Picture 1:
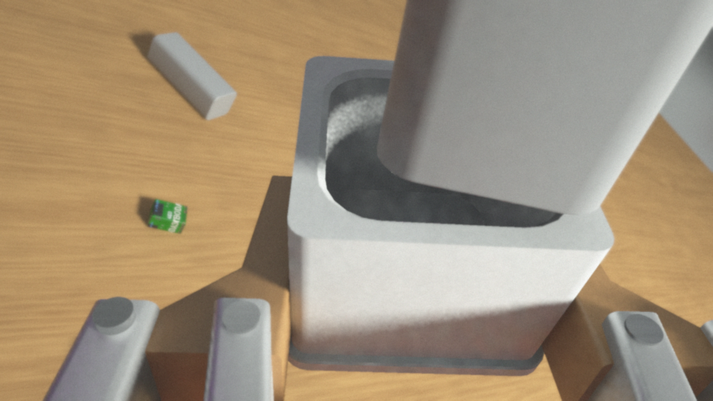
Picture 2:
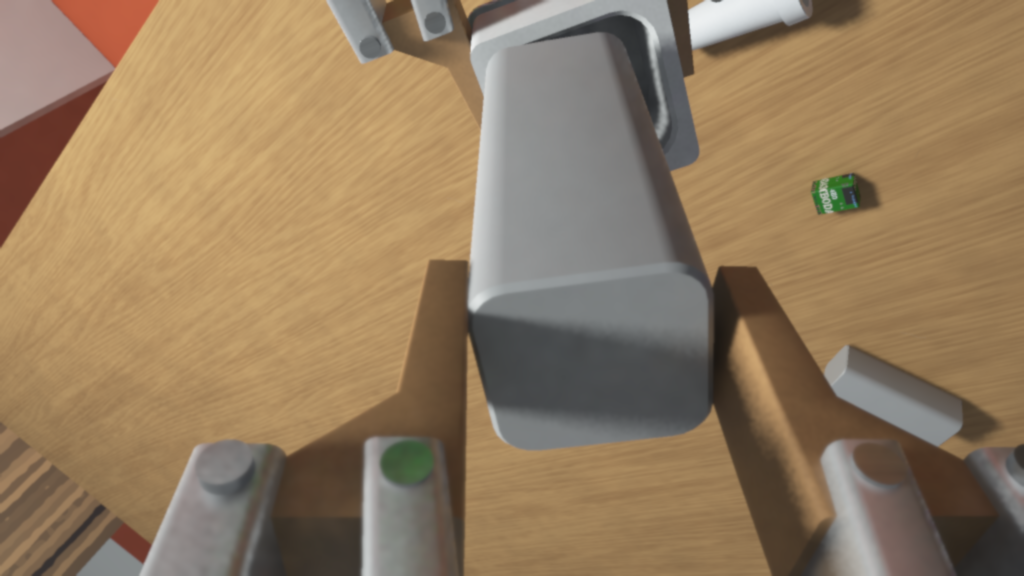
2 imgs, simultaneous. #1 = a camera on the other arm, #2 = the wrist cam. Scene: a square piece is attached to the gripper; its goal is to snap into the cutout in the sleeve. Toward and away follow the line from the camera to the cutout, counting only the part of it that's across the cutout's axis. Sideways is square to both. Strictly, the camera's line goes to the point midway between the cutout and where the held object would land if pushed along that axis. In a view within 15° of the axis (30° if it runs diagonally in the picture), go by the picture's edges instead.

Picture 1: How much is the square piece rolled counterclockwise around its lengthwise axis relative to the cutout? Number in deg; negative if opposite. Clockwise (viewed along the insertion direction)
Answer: -10
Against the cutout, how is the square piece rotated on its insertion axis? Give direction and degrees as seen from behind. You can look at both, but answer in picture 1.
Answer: Clockwise 10°
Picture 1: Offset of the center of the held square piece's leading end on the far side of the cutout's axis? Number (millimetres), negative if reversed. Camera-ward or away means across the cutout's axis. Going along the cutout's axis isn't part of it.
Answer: -1.4
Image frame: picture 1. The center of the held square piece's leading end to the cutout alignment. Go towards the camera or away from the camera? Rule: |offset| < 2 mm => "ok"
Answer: ok
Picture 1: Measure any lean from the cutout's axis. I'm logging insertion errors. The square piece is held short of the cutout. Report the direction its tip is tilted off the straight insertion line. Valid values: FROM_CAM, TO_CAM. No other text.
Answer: TO_CAM
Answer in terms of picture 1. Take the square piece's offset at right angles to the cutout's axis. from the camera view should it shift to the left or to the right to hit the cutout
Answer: to the left
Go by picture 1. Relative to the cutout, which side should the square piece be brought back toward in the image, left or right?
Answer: Left
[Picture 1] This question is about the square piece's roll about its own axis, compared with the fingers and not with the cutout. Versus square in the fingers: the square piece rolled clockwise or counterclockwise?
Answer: Counterclockwise
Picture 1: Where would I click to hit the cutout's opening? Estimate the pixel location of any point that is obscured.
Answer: (436, 136)
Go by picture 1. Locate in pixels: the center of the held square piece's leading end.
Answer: (483, 136)
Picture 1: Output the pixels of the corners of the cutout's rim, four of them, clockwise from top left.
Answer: (330, 69), (518, 81), (577, 224), (322, 212)
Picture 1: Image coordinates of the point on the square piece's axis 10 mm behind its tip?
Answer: (508, 70)
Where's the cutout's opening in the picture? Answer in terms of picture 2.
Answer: (589, 107)
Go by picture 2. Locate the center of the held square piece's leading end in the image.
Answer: (561, 105)
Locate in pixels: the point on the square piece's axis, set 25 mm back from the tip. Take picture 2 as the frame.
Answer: (568, 162)
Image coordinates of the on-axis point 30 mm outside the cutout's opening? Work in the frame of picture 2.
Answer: (609, 160)
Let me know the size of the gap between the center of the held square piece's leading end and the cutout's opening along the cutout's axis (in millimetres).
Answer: 3.1
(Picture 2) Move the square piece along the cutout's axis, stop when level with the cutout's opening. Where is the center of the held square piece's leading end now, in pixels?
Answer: (559, 101)
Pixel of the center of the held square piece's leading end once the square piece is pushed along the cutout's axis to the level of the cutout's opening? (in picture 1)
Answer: (478, 153)
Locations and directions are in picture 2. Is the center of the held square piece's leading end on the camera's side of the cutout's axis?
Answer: Yes
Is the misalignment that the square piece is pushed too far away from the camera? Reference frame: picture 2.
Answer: No
